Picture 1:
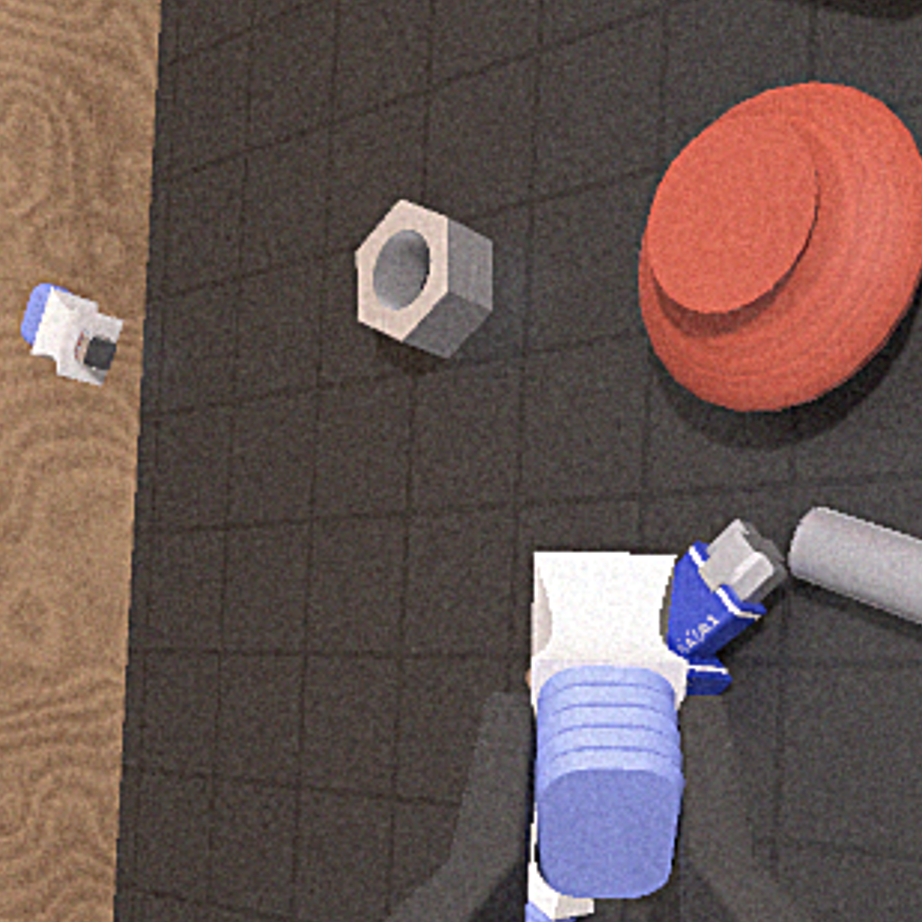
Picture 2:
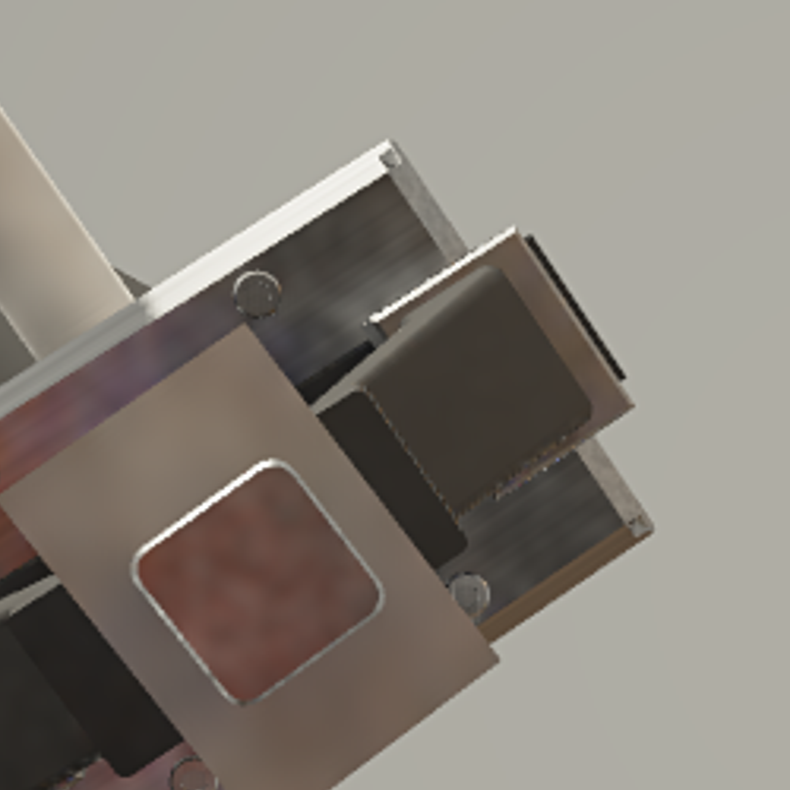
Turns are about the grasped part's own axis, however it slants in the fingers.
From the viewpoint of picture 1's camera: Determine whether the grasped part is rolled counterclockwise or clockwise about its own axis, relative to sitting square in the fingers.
clockwise
